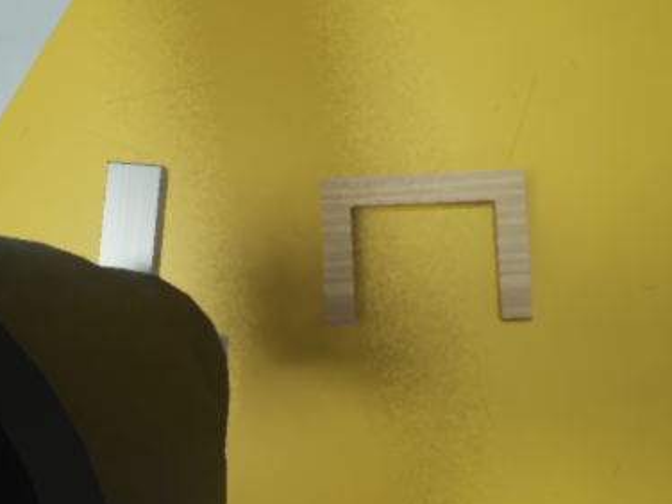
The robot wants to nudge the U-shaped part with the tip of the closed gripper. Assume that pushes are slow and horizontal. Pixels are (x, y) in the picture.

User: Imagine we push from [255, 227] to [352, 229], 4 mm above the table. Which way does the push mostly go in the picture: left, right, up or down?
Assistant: right

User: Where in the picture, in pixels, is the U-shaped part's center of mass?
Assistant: [423, 228]

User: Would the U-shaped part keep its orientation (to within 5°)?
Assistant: Yes
